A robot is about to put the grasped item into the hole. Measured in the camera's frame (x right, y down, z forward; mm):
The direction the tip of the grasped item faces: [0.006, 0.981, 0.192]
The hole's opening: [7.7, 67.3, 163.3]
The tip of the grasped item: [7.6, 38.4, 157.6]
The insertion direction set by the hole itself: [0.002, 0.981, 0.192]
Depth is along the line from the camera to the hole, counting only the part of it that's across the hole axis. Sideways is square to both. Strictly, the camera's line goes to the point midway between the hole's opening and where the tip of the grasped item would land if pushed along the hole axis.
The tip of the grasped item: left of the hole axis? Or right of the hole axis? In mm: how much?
0.1 mm left

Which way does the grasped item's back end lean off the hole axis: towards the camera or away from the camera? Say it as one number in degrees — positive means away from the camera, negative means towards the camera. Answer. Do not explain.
0

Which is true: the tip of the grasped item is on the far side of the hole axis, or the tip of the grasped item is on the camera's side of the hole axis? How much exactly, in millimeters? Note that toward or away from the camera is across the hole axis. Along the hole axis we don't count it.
0.0 mm

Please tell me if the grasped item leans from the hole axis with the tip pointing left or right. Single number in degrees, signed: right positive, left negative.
0
